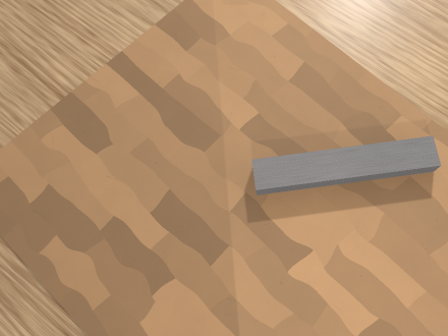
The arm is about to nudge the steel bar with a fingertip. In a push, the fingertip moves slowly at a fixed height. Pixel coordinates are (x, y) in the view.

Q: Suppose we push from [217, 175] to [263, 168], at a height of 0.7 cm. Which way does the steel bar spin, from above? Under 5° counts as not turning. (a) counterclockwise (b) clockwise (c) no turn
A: c
